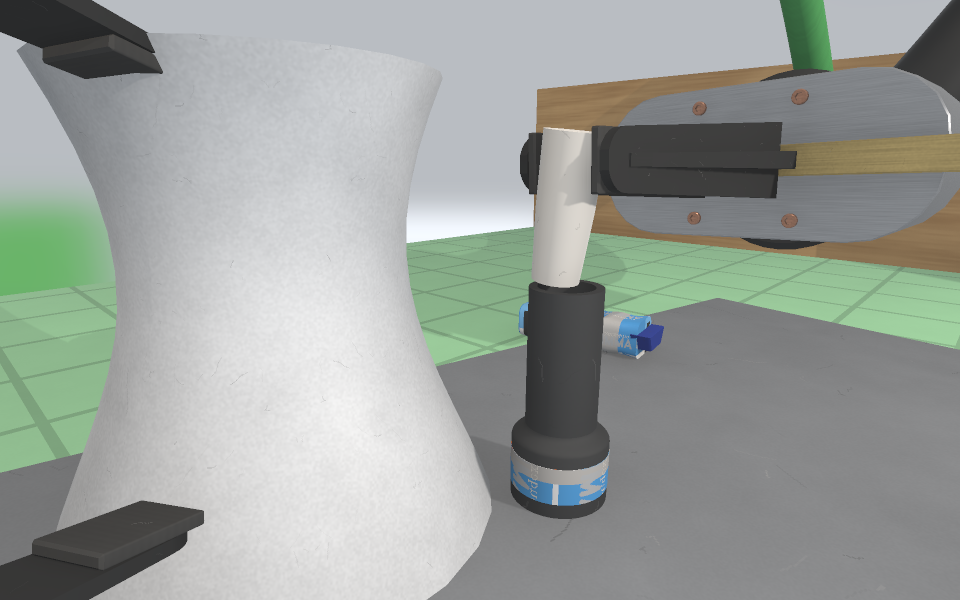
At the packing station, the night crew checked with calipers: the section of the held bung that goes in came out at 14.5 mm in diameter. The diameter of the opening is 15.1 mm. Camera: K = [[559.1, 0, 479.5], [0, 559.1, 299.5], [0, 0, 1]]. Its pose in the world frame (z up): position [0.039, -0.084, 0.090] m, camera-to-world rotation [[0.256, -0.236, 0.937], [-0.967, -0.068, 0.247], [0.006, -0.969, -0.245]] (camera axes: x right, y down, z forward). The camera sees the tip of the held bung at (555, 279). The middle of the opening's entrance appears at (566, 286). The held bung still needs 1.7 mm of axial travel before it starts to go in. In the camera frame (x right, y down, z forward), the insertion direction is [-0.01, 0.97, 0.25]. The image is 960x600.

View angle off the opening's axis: 77.4°
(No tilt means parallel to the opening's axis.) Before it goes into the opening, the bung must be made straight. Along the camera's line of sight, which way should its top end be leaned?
Away from the camera
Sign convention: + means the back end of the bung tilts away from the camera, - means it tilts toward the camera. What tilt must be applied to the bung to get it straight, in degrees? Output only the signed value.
+4.5
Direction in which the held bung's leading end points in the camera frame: [-0.09, 0.94, 0.33]
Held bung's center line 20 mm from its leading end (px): (566, 201)
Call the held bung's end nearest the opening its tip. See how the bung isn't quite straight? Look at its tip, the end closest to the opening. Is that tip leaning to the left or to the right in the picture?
Left
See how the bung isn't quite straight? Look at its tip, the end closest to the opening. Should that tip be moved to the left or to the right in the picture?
Right
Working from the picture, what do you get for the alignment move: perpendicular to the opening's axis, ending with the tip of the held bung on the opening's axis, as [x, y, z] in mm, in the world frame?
[0.4, -3.0, 0.0]
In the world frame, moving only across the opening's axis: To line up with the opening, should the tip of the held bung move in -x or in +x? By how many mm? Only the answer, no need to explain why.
0.4 mm +x
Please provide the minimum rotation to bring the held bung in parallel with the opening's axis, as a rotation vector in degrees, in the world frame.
[-6, 4, 0]
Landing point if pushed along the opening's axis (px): (554, 286)
